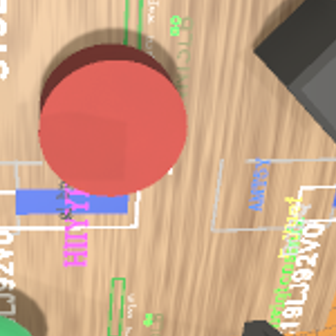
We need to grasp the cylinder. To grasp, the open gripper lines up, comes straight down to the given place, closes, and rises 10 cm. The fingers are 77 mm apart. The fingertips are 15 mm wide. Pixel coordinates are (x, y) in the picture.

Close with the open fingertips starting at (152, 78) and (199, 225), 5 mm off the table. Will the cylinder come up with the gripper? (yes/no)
no
